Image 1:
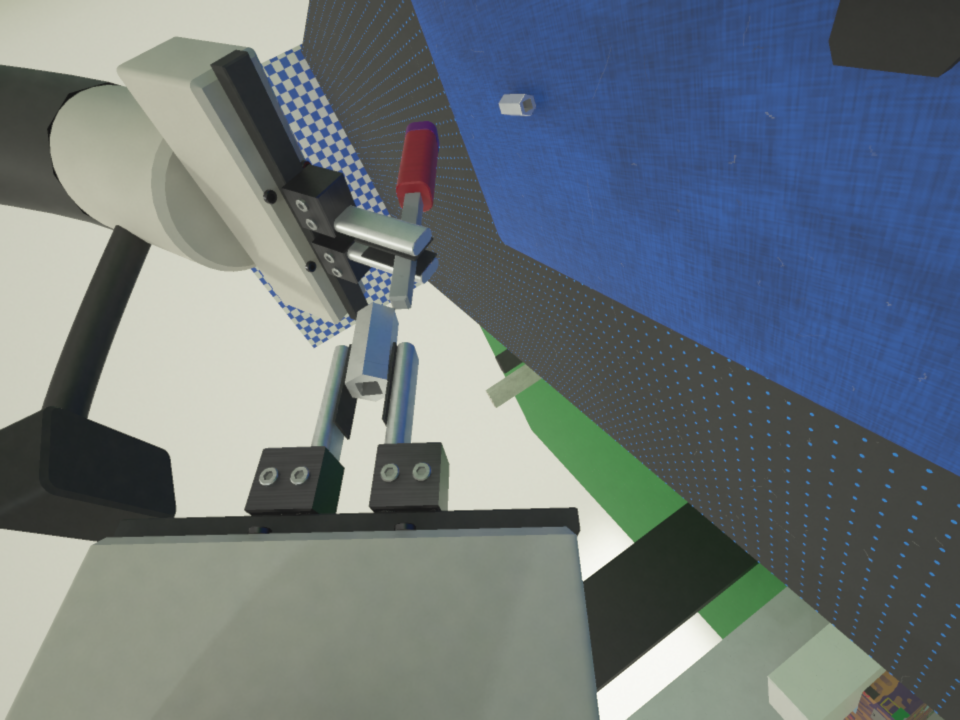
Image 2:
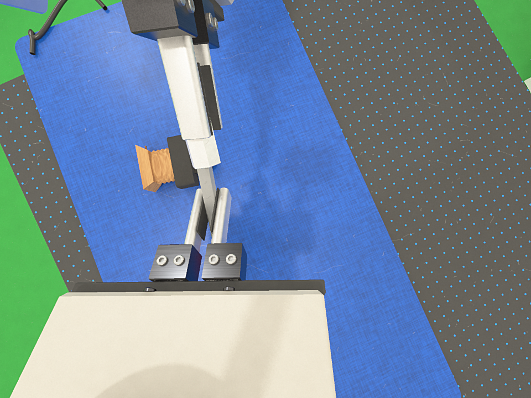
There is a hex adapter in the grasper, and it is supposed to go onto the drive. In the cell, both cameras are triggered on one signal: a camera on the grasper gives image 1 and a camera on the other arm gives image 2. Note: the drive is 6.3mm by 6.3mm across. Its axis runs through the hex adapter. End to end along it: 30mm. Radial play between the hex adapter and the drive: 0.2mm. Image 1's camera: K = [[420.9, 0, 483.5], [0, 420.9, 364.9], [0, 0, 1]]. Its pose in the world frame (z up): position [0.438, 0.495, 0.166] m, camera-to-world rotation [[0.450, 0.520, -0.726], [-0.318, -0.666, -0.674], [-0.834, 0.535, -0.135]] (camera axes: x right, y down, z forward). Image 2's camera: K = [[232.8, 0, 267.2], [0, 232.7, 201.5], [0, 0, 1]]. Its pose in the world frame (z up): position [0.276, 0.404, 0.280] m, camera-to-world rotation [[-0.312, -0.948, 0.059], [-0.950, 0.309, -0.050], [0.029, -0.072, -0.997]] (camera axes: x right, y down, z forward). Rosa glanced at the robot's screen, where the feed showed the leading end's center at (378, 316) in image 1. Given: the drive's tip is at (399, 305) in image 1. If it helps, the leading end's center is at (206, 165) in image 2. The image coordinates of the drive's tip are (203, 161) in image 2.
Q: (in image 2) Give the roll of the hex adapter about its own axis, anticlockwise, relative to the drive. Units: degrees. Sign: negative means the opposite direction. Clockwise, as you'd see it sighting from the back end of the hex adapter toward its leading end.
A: -1
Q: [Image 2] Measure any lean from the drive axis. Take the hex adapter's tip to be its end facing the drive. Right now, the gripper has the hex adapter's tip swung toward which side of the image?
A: Right
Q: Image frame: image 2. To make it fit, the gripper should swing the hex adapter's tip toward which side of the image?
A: Left
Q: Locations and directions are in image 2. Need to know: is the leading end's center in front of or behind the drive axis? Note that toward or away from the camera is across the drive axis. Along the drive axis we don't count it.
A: in front
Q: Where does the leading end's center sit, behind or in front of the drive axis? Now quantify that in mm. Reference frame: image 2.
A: 9.4 mm in front
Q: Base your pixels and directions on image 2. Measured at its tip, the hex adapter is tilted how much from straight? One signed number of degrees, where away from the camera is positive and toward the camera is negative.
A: -5°
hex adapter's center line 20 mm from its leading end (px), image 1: (372, 362)
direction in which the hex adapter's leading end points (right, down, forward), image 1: [-0.06, -0.78, 0.62]
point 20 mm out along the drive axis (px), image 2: (195, 121)
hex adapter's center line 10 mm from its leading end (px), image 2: (201, 144)
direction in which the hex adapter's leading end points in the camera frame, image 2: [0.15, 0.91, 0.39]
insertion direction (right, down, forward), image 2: [0.07, 0.89, 0.46]
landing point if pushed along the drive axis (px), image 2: (207, 166)
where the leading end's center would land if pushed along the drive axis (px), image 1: (379, 315)
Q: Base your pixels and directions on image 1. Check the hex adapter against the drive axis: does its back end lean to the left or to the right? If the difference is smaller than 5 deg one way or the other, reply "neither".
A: neither
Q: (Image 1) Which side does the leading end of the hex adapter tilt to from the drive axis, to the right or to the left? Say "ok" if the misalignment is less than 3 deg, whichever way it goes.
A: ok
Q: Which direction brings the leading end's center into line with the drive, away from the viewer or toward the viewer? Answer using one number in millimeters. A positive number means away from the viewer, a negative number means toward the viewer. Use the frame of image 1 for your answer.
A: -7.1
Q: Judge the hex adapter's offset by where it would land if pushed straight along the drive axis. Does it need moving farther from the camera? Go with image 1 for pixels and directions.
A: No.
